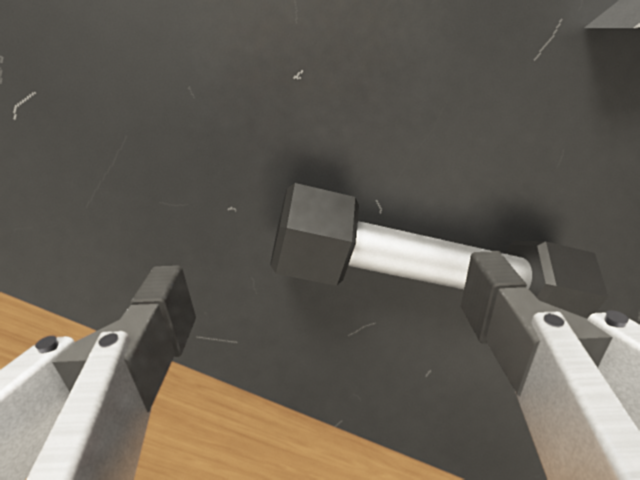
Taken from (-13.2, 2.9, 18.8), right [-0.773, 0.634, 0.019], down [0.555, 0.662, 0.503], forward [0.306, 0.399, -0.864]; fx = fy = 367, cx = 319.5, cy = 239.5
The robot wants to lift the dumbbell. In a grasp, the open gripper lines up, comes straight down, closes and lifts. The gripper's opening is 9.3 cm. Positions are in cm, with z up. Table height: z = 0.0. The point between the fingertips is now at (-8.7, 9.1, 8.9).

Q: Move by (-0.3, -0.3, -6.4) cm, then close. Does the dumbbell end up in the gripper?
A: No.

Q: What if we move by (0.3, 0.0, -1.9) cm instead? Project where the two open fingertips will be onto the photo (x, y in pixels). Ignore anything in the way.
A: (199, 265) and (440, 254)

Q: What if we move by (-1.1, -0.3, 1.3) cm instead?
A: (194, 293) and (509, 279)
